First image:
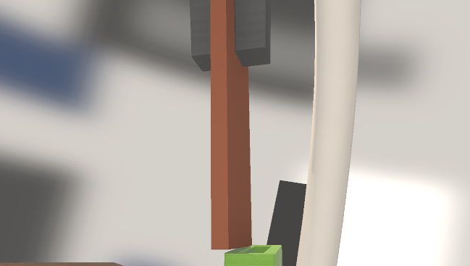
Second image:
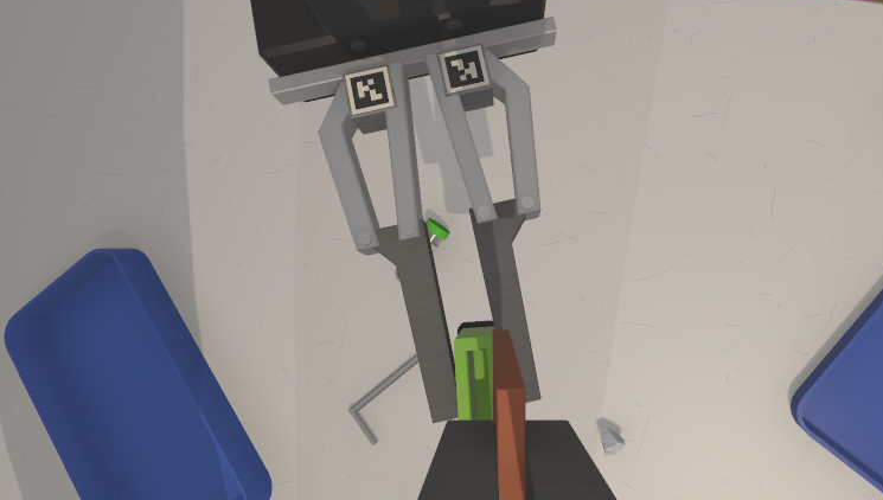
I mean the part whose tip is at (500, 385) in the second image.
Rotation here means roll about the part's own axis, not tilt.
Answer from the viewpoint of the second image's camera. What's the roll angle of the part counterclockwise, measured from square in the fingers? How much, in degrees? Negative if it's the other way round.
0
